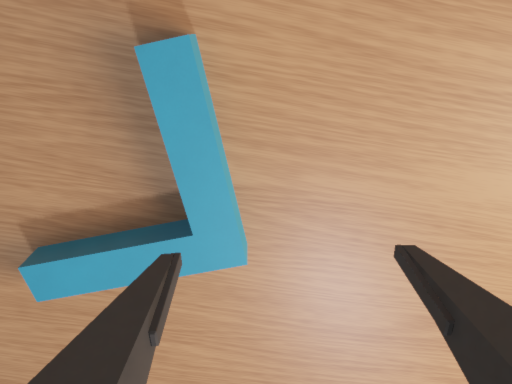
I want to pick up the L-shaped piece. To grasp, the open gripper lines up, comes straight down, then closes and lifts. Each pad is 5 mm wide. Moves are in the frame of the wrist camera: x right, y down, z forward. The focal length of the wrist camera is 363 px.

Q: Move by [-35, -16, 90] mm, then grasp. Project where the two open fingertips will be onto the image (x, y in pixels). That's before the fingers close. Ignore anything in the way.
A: [152, 202] and [272, 198]

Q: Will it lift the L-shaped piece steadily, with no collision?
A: Yes

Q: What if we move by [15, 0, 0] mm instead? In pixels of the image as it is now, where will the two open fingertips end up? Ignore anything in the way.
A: [228, 257] and [440, 250]

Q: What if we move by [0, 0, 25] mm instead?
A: [194, 246] and [369, 240]

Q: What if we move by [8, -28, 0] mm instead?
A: [207, 170] and [419, 163]

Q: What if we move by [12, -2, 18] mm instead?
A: [223, 244] and [407, 238]

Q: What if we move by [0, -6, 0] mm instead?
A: [181, 240] and [393, 233]

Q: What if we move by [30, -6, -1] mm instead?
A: [273, 240] and [487, 232]
